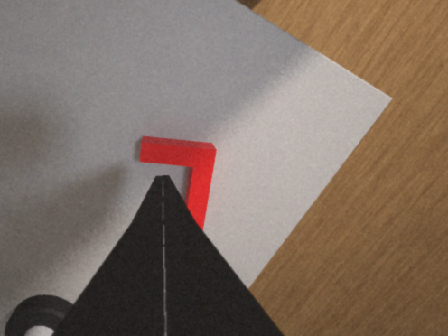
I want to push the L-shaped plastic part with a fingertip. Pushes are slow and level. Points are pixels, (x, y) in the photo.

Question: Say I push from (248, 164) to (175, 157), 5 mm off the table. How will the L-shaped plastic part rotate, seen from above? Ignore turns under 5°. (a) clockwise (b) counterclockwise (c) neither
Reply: b
